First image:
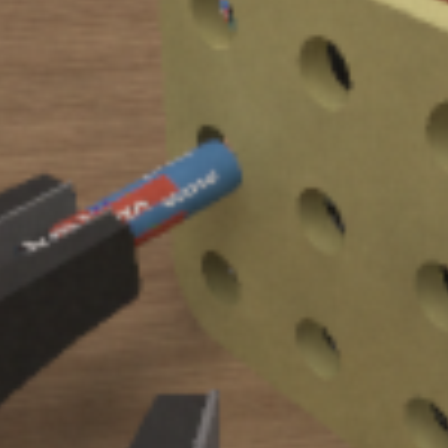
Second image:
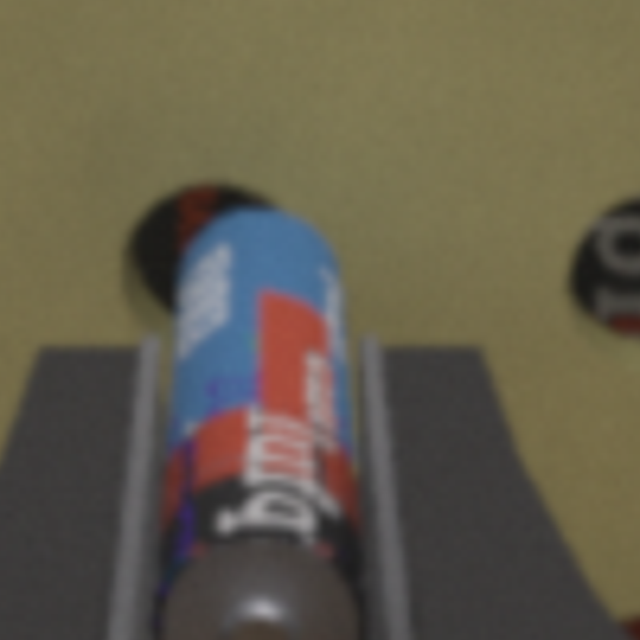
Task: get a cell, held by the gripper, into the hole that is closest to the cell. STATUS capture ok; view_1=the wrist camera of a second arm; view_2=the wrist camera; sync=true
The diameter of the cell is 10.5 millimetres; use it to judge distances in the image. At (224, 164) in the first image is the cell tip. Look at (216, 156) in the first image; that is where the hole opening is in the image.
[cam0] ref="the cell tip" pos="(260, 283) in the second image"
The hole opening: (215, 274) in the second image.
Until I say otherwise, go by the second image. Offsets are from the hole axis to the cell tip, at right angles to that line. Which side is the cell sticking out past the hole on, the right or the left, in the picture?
right

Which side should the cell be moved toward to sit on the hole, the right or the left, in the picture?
left

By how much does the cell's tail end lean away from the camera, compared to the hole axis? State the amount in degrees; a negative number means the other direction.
3

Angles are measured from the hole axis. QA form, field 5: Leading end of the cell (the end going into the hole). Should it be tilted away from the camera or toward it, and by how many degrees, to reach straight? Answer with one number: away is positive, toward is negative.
3°

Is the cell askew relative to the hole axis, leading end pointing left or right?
left

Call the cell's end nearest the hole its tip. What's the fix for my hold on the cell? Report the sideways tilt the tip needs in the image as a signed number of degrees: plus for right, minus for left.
4°
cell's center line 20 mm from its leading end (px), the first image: (142, 211)
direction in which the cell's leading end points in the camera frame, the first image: [0.68, -0.44, 0.59]
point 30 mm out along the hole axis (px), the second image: (171, 447)
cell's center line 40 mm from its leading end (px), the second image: (260, 588)
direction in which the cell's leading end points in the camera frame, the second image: [0.00, -0.25, 0.97]
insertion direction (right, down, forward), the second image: [0.06, -0.18, 0.98]
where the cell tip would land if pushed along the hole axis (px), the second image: (260, 280)
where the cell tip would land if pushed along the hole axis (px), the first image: (226, 163)

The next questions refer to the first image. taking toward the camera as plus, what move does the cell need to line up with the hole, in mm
-2.2 mm

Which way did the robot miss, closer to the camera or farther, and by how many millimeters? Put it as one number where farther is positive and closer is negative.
-2.2 mm
